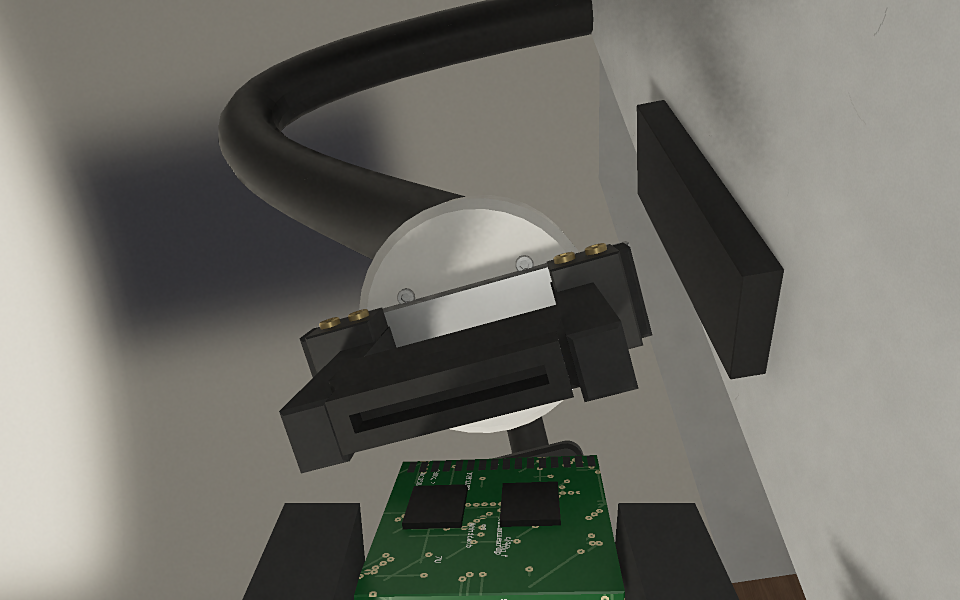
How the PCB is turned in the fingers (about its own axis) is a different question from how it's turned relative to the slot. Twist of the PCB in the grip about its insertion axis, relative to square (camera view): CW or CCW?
CCW
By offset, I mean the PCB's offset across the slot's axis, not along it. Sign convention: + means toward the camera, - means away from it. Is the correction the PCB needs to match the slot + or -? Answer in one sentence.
The correction is +.
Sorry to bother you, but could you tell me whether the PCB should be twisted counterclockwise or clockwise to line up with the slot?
Counterclockwise
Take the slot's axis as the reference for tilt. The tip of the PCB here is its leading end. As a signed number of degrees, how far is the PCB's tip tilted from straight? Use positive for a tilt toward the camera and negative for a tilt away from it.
+4°
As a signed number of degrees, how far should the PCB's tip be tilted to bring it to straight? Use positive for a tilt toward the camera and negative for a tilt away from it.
-4°
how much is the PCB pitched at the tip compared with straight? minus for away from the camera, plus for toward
+4°
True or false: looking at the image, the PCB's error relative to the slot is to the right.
True
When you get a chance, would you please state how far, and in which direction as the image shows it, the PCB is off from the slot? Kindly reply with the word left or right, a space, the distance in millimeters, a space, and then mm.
right 10.5 mm
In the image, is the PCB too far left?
No
